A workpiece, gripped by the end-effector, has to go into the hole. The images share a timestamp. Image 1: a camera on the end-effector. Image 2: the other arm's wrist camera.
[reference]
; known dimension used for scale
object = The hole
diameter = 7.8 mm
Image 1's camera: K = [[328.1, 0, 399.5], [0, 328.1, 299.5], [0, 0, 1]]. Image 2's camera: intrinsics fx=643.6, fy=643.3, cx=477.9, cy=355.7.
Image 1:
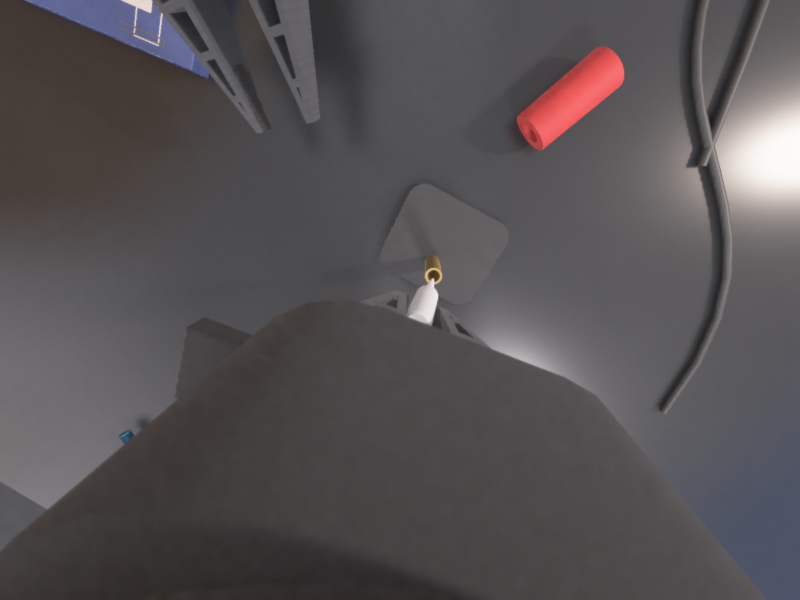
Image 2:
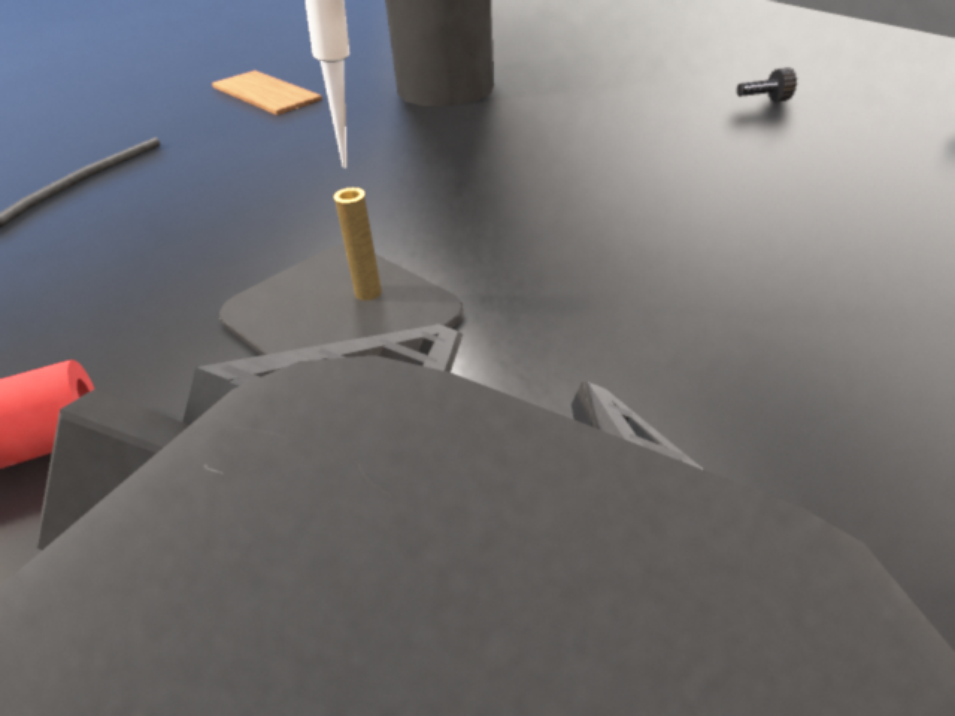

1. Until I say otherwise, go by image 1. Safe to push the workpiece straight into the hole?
Not yet. Swing the workpiece's tail end 6° right and 2° toward the bottom of the picture, pivoting on its tip. Shift the workpiece 0.9 mm right and 0.8 mm toward the bottom of the picture. Then push it straight in.
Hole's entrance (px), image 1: (433,276)
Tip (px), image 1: (432,279)
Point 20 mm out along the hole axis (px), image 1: (434,284)
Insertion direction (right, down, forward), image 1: [0.07, -0.32, 0.95]
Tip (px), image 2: (345,166)
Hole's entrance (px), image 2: (349,195)
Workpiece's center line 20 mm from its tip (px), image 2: (338,109)
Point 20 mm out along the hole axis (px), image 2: (338,139)
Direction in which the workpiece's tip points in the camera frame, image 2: [-0.03, 0.71, 0.70]
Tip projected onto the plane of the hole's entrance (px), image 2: (350,196)
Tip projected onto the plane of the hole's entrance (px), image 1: (432,274)

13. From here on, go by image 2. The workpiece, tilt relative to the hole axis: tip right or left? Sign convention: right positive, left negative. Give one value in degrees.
-4
